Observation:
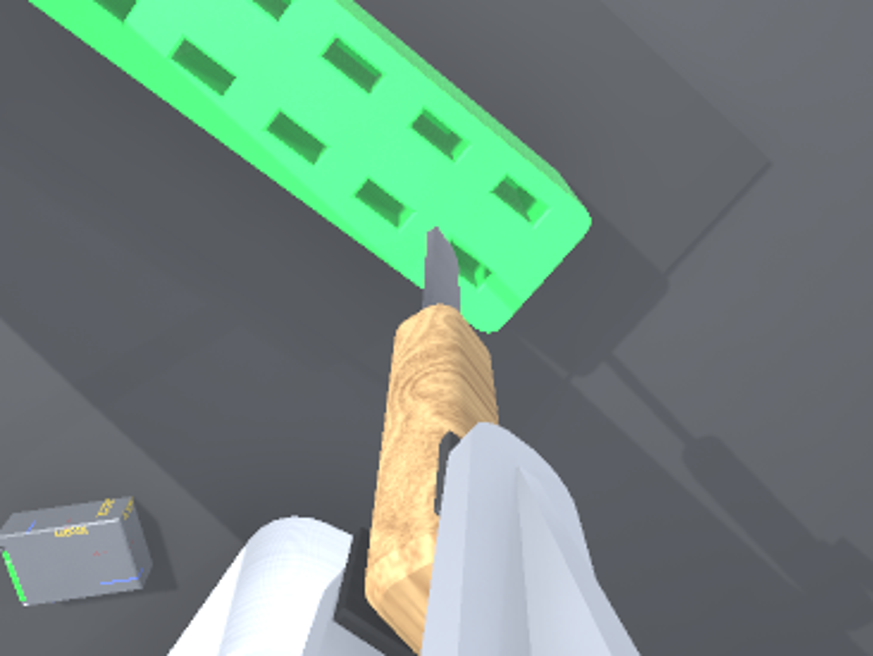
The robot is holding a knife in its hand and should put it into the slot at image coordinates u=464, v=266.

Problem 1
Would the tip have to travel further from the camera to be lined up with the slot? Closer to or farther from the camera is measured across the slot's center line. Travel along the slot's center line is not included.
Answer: yes
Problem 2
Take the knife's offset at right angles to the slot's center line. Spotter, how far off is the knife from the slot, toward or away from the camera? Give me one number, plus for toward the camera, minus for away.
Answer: +10.8 mm
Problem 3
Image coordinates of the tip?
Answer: (442, 236)
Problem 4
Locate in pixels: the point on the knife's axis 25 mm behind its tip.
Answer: (442, 270)
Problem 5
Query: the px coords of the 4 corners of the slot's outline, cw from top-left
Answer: (450, 241), (492, 273), (477, 290), (436, 258)
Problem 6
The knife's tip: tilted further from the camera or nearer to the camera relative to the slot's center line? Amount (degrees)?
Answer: 0 degrees
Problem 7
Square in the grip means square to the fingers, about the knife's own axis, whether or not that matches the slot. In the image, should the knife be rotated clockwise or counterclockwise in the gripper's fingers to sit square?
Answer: counterclockwise
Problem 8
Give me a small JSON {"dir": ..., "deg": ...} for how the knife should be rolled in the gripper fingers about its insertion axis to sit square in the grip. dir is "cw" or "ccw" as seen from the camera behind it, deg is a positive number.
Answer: {"dir": "ccw", "deg": 16}
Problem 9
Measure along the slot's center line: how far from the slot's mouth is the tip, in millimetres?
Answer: 4.7 mm
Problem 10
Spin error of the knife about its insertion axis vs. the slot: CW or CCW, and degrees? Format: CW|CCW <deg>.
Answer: CW 16
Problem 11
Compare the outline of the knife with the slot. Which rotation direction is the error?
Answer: Clockwise
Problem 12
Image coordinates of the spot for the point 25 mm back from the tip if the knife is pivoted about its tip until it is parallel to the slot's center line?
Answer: (446, 269)
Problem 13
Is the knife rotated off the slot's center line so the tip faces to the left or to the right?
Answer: right
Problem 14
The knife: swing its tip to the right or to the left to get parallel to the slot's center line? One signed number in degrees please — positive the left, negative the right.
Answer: 2
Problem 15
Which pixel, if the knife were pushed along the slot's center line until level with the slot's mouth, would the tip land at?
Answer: (441, 230)
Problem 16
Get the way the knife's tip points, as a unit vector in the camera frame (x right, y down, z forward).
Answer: [-0.06, -0.34, 0.94]
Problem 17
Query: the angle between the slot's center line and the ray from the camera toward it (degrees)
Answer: 20
